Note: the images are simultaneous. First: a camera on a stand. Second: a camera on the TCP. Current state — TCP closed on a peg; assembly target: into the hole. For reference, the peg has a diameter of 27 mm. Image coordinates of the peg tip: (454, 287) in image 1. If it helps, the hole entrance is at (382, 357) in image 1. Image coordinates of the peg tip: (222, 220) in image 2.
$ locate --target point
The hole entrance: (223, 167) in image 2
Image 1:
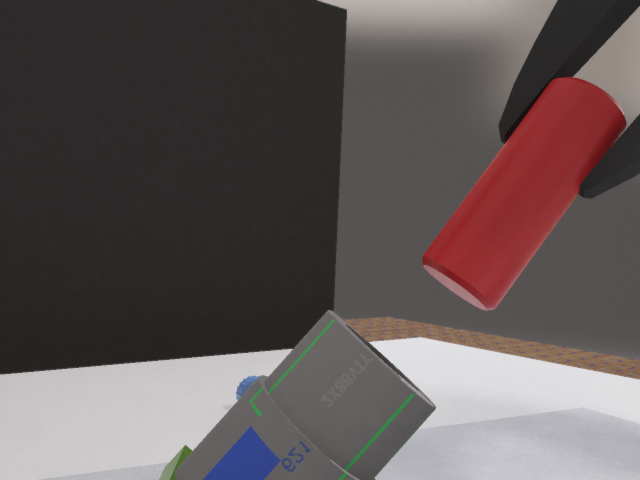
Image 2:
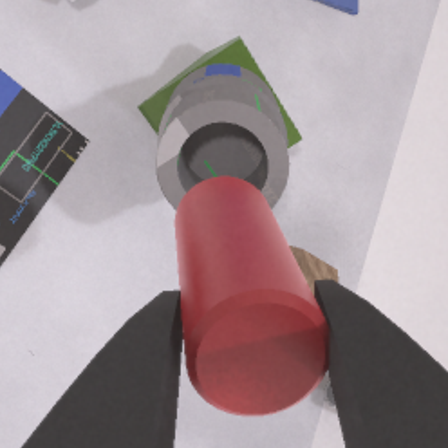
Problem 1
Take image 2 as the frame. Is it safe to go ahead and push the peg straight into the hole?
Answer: Not yet. Swing the peg's back end 5.6 degrees to the left, pivoting on its tip. Move the peg 6 mm nearer to the camera. Then push it straight in.
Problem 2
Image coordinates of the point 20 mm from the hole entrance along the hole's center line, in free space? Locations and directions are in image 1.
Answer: (427, 307)
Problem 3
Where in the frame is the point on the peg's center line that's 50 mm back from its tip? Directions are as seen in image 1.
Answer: (548, 158)
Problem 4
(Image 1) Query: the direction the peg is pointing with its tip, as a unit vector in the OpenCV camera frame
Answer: [-0.60, 0.80, -0.06]
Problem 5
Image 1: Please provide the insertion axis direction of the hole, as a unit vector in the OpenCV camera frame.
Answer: [-0.67, 0.74, -0.02]
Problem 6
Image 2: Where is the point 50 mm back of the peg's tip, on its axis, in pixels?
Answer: (245, 303)
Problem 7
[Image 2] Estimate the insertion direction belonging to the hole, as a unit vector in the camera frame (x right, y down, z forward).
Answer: [-0.06, -0.41, 0.91]
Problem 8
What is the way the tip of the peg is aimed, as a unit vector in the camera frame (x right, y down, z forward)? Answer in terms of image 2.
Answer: [-0.16, -0.40, 0.90]
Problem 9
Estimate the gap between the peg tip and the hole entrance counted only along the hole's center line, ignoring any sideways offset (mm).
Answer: 30 mm
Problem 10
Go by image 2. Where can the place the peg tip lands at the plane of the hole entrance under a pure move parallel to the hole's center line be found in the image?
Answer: (223, 186)
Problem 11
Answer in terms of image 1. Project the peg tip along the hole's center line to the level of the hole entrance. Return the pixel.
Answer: (388, 361)
